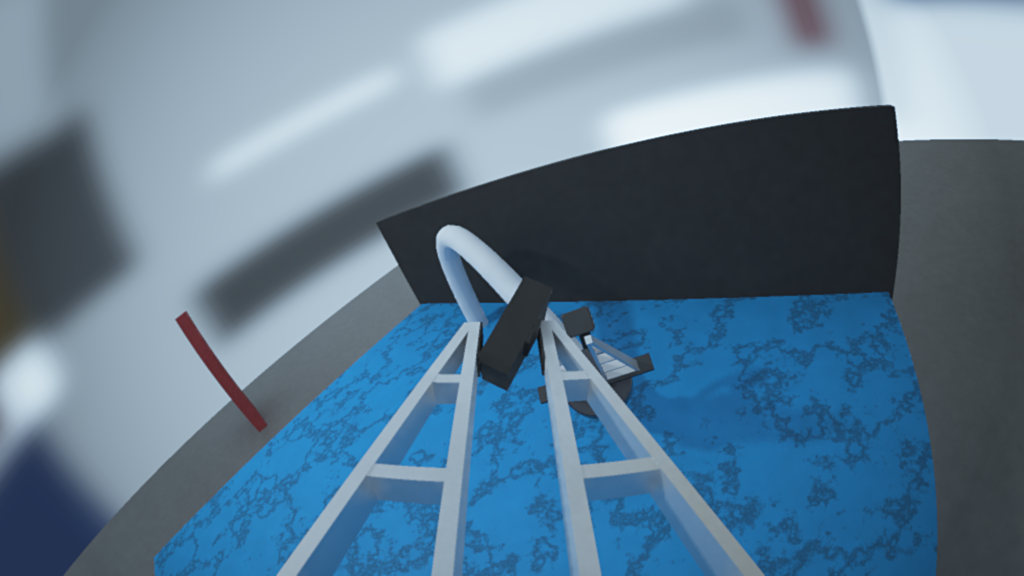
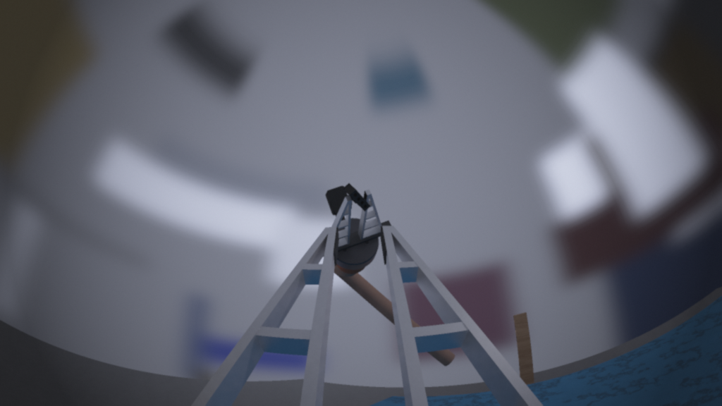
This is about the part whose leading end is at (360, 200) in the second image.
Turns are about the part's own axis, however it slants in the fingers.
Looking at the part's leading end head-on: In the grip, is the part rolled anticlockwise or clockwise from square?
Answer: Anticlockwise

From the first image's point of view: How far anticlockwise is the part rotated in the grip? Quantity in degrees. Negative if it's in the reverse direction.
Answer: -28

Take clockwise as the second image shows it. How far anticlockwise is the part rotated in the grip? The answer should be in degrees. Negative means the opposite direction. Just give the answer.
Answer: 28
